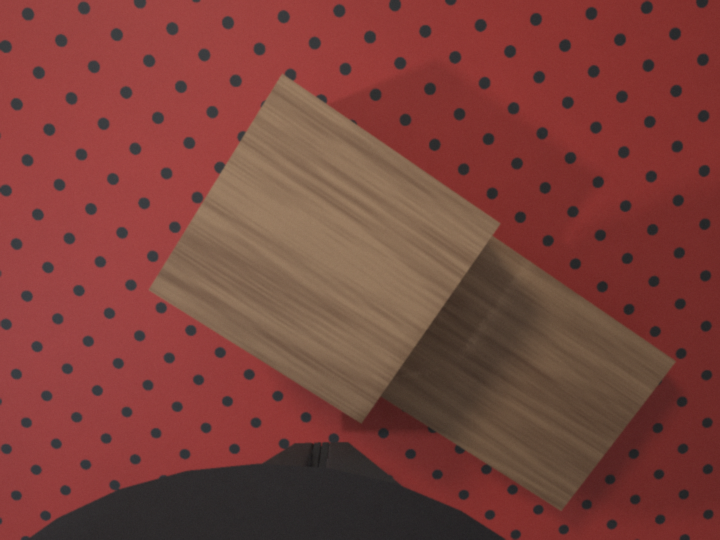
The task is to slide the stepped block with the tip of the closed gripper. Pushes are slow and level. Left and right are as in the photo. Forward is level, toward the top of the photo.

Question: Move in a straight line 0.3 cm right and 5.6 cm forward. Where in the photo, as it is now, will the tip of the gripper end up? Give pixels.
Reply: (330, 248)

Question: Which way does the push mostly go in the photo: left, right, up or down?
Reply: up

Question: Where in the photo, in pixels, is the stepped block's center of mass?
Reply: (391, 289)

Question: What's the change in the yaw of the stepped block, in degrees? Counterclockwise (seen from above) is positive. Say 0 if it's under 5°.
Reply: -24

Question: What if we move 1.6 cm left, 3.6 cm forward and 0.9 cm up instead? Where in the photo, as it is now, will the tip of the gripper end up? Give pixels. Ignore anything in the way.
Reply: (254, 332)

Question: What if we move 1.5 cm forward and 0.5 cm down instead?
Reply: (321, 392)

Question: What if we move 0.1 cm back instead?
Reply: (322, 452)
